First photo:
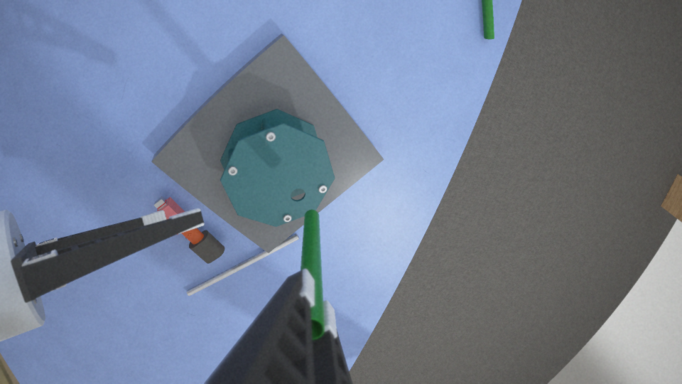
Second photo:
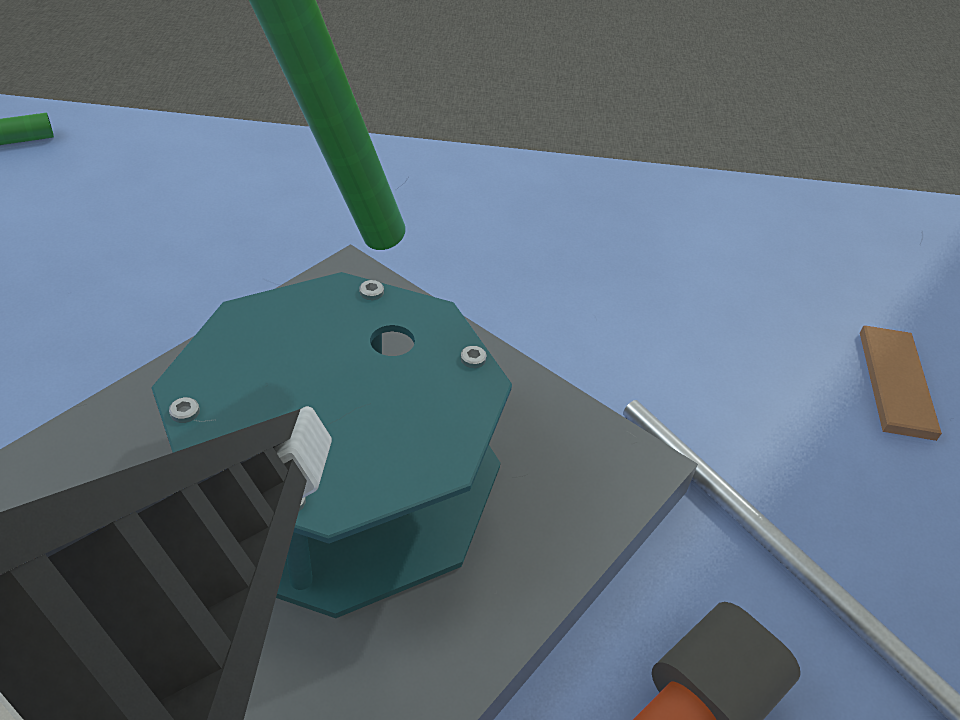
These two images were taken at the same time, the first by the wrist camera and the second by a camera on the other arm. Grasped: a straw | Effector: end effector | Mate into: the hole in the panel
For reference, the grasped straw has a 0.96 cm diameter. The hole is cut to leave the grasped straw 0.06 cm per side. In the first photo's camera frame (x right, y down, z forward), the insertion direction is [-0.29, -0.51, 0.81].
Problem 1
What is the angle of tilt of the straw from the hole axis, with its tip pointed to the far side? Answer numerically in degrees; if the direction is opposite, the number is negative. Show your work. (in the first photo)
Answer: Tip at [311, 216]
50 mm back along its center line: [311, 248]
If it were straight, that would be at [333, 269]
The difference has a component of 22.8 px to the near side
At about 1.35 px/mm, that's 22.8 / 1.35 = 16.9 mm
Its back end leans asin(16.9 / 50) = 20° that way, so its tip points to the far side
So: 20
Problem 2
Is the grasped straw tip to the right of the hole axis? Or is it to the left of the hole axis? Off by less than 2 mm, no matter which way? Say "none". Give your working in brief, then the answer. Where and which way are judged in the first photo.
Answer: Tip at [311, 216], hole at [298, 195]
Gap along the axis ≈ 29.9 mm
Pushed straight in, it lands at [302, 192]
Its miss has a component of 4.8 px right
Scale that way ≈ 1.4 px/mm
Offset = 4.8 / 1.4 = 3.4 mm
So: right
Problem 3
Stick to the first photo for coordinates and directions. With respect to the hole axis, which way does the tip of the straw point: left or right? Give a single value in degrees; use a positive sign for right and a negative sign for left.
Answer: 8
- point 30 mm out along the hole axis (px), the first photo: [307, 219]
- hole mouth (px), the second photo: [392, 340]
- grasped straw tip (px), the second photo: [384, 232]
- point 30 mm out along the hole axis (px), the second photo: [392, 240]
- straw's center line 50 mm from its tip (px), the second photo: [305, 51]
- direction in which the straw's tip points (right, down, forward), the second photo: [0.17, 0.47, 0.87]
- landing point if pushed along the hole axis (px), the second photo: [384, 331]
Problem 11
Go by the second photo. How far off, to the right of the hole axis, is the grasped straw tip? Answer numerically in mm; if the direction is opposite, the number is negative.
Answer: -1.8
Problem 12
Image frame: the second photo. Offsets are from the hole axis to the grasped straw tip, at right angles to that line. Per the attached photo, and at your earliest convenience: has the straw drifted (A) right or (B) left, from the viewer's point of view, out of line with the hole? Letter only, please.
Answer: B
